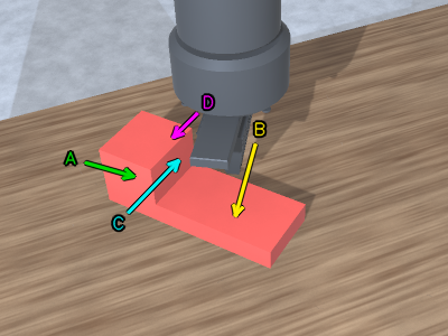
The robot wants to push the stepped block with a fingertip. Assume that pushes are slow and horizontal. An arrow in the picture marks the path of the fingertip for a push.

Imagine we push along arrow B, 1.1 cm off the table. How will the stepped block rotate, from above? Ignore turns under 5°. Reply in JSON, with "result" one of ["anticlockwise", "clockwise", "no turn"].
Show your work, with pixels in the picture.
The push goes from (255, 144) to (235, 215).
In the picture, it goes mostly down.
The center of mass is at (181, 183). Projected to the push's height, it's at (182, 188).
The push's line passes right of the center of mass.
Pushing down, right of the center of mass, turns it clockwise.
Answer: {"result": "clockwise"}
